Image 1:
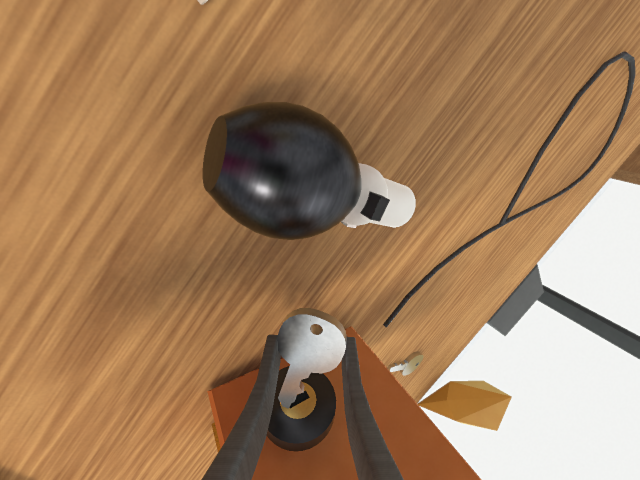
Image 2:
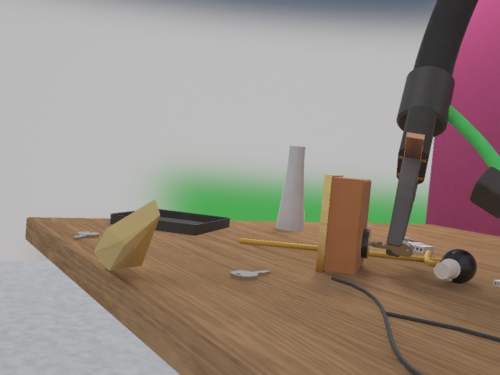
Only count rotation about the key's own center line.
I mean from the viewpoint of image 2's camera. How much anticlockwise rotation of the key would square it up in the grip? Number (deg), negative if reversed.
10
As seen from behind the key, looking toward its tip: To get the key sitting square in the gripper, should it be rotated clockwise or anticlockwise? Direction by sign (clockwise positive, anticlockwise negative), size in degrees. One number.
-10
